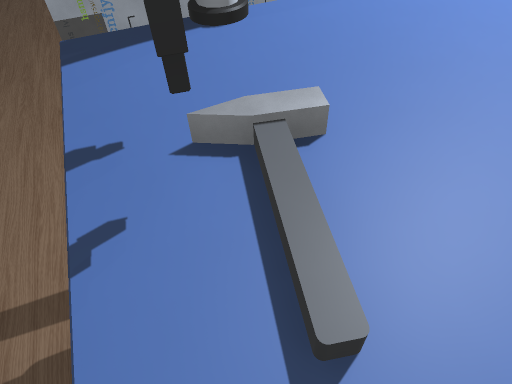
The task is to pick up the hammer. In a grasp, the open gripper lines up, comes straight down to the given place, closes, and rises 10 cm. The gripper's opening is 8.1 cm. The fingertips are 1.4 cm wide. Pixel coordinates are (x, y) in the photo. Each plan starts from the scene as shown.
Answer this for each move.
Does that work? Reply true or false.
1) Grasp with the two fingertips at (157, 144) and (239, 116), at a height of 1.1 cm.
false
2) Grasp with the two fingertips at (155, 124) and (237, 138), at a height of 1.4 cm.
false
